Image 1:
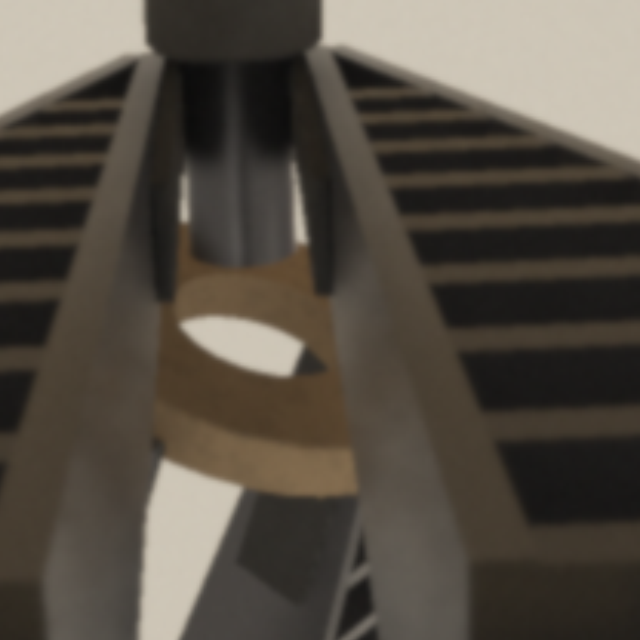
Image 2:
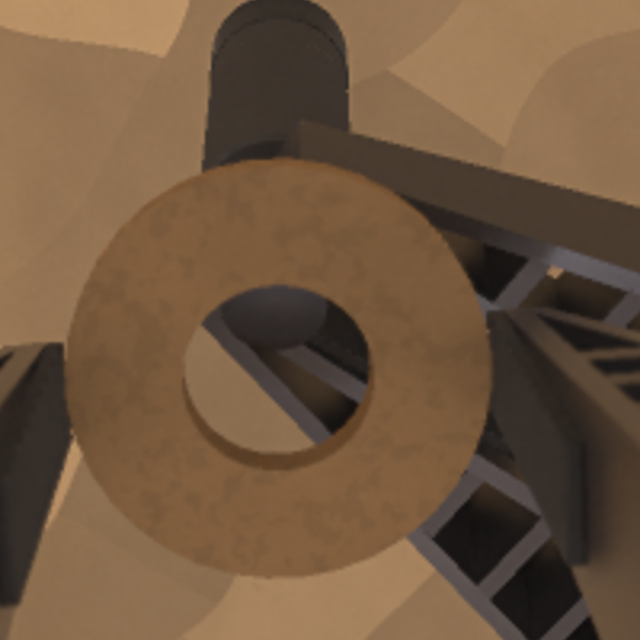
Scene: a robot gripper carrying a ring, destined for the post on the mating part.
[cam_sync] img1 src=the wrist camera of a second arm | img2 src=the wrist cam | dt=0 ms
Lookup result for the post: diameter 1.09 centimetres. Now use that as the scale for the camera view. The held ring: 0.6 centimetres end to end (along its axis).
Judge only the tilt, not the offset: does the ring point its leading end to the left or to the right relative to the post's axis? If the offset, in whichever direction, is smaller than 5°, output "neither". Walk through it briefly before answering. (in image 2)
Leading end at x=277, y=364
10 mm back along its center line: x=279, y=392
If it were straight, that would be at x=276, y=423
The difference has a component of 2.4 px to the right
At about 10.62 px/mm, that's 2.4 / 10.62 = 0.2 mm
Its rear end leans asin(0.2 / 10) = 1° that way, so its leading end points to the left
=> neither
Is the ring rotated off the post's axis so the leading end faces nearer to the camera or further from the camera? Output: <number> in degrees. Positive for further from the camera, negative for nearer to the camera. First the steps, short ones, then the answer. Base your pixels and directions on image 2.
If it were straight, the ring would be seen about 34° from end-on
It's seen about 15° from end-on
Its rear end leans 34 - 15 = 19° nearer to the camera, so its leading end points further from the camera
=> 19
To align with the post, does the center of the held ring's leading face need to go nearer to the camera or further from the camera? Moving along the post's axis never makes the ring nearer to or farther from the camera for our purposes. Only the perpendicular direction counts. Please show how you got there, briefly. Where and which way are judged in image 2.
Image 2: leading end at x=277, y=364, post at x=273, y=306
Image 1: leading end at x=262, y=322, post at x=242, y=249
Let g be the gap along the axis, d the offset away from image 2's camera, and s the offset to the right in image 2
s ≈ 0.5 mm
In image 2 it looks 5.8 mm out along the axis: 0.53 g + 0.85 d = 5.8
In image 1 it looks 7.5 mm out along the axis: 0.94 g + 0.18 d + 0.28 s = 7.5
Solving: g = 7.4 mm, d = 2.2 mm
=> nearer
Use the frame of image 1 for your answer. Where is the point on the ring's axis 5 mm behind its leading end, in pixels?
x=249, y=363
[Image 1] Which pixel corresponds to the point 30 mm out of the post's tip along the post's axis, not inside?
x=253, y=516
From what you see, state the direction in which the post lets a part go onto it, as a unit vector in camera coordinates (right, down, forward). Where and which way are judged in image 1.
[-0.04, -0.97, -0.25]
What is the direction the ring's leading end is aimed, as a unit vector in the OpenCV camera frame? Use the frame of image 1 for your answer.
[0.26, -0.89, -0.38]
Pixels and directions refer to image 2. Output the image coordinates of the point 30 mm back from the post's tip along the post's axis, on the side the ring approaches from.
x=269, y=486
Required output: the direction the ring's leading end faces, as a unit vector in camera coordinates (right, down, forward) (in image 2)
[-0.01, -0.27, 0.96]
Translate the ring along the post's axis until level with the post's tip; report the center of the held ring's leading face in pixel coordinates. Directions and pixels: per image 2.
x=277, y=324
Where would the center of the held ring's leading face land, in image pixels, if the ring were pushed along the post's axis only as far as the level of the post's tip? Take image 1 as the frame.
x=259, y=253
